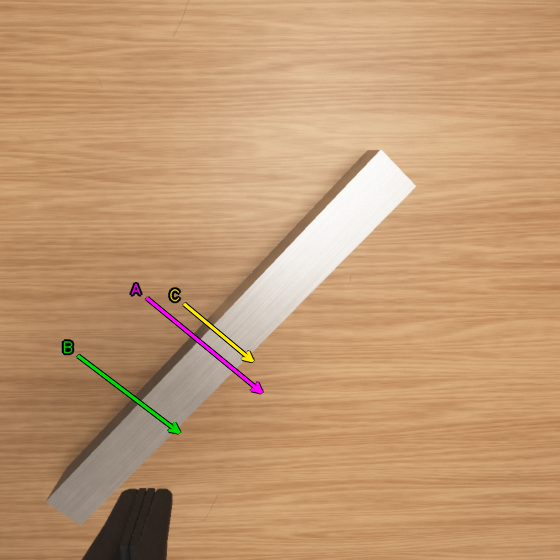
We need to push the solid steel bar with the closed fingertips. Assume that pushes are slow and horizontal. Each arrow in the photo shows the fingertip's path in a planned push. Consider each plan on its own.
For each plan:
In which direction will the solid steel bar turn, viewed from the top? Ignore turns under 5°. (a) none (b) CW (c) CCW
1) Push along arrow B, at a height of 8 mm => c
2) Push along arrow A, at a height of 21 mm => c
